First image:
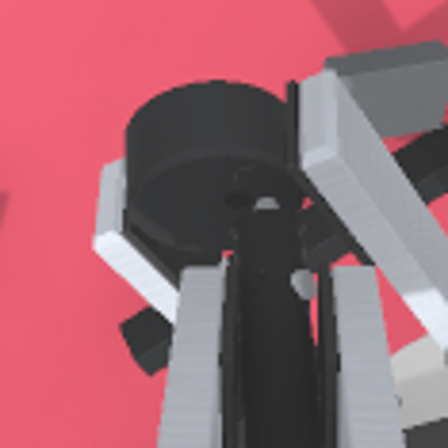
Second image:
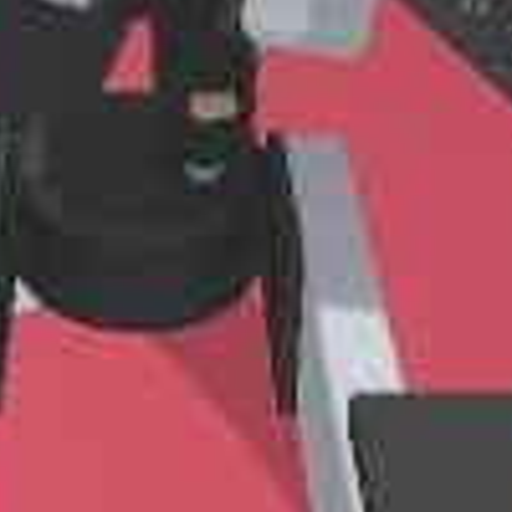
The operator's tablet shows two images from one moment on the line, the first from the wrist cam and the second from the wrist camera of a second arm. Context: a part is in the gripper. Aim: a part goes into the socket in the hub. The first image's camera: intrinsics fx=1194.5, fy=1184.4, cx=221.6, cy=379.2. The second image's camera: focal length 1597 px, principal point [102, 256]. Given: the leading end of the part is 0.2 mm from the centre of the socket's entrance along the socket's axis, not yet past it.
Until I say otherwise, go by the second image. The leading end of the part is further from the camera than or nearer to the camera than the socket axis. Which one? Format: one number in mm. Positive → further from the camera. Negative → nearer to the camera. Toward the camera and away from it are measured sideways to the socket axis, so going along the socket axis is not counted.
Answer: -4
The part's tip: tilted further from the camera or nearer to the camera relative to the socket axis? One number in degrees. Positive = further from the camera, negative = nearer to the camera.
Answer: 0
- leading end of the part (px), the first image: [266, 203]
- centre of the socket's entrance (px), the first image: [238, 199]
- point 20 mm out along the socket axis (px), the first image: [248, 291]
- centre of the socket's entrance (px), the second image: [173, 156]
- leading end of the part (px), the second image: [203, 172]
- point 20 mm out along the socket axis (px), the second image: [178, 21]
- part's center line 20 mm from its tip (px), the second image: [204, 37]
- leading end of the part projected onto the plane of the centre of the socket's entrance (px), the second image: [203, 174]
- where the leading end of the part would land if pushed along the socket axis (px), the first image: [265, 202]
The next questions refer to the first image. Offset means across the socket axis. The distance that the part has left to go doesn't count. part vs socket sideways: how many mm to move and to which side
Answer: 5 mm, left
